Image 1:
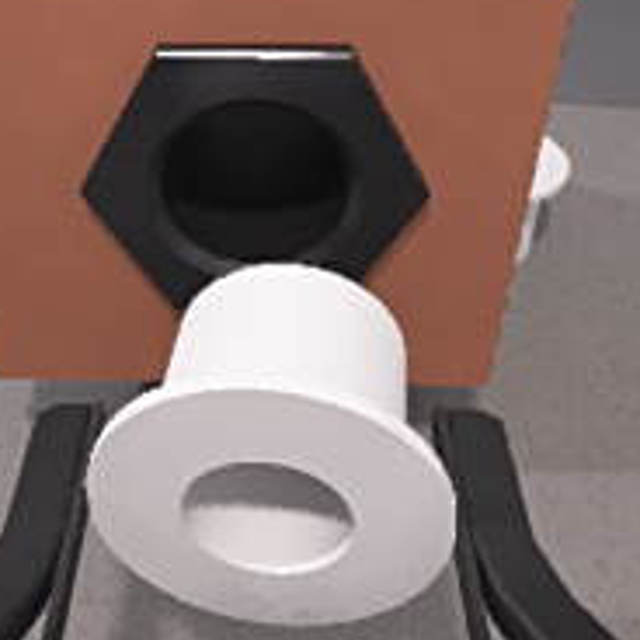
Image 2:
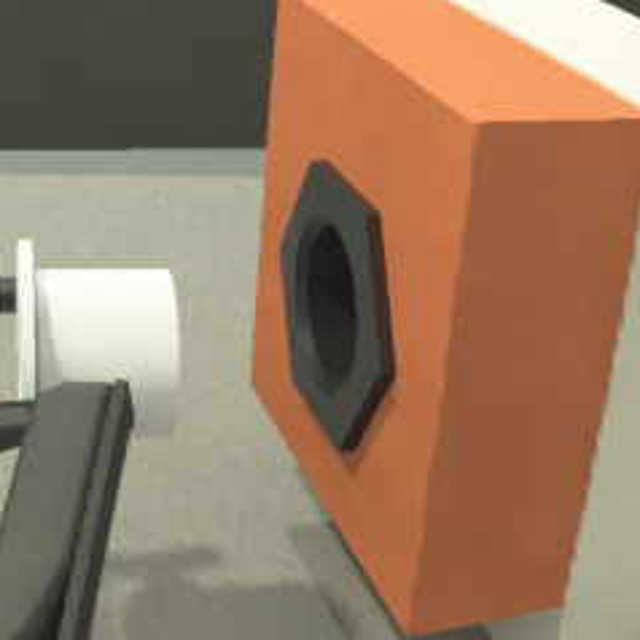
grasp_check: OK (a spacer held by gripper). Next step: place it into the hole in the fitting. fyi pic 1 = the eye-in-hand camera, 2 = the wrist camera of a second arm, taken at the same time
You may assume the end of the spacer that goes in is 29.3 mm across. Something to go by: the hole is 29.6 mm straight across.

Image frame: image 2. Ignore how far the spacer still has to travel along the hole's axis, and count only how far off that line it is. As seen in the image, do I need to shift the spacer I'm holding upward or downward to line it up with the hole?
upward
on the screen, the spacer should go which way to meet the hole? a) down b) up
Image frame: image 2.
b
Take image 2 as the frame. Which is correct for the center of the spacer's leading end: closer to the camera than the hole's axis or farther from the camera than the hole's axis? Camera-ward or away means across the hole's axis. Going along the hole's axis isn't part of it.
Closer
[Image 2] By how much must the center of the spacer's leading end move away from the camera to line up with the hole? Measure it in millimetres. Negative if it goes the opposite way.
+2.7
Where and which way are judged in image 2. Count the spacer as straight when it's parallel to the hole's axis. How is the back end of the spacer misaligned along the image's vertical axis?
Tilted up
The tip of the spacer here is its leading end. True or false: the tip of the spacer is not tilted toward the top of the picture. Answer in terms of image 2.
True
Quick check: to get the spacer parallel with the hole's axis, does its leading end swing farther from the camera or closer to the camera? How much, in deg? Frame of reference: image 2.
6° farther
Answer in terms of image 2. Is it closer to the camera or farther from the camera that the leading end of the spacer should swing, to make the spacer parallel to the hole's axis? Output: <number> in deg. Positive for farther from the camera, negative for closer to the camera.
+6
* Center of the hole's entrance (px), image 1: [254, 196]
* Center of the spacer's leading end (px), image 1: [290, 355]
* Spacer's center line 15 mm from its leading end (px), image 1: [277, 443]
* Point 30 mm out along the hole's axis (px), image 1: [249, 327]
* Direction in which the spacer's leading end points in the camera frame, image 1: [0.13, -0.59, 0.79]
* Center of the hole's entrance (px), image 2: [323, 305]
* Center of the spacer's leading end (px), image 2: [167, 353]
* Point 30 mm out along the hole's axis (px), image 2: [164, 317]
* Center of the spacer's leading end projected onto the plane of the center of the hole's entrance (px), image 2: [331, 339]
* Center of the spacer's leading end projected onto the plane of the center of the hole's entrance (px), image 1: [288, 220]
